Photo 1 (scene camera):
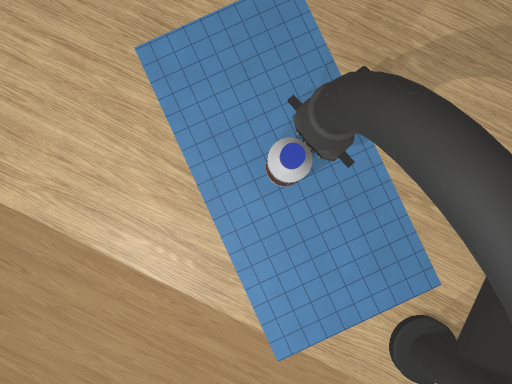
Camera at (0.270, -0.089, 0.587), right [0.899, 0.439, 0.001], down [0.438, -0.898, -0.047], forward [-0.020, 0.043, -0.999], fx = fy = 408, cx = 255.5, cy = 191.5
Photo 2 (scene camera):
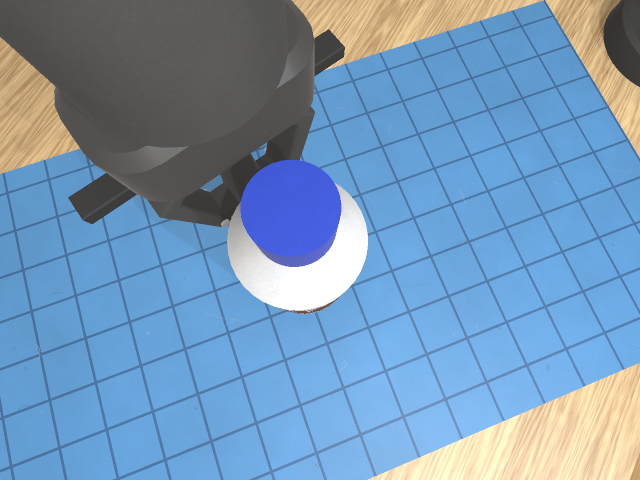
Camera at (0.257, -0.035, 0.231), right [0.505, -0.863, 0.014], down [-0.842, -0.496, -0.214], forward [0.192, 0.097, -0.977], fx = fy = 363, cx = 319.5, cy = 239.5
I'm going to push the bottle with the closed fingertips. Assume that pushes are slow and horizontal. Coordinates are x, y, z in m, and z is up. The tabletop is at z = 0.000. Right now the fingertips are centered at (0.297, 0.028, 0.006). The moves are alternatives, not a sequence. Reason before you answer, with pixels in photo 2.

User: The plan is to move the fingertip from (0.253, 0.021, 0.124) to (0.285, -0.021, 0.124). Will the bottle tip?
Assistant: Center of mass: (301, 255)
Path: (147, 235) to (320, 213)
The push is 0.124 m up, and the edge of the base is 0.027 m past the center of mass.
Tipping takes table friction over about 0.2, and most tables have more.
Answer: Yes

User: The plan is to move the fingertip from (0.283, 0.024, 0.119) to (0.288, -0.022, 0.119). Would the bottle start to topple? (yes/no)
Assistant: Center of mass: (301, 255)
Path: (199, 158) to (327, 213)
The push is 0.119 m up, and the edge of the base is 0.027 m past the center of mass.
Tipping takes table friction over about 0.2, and most tables have more.
Answer: yes
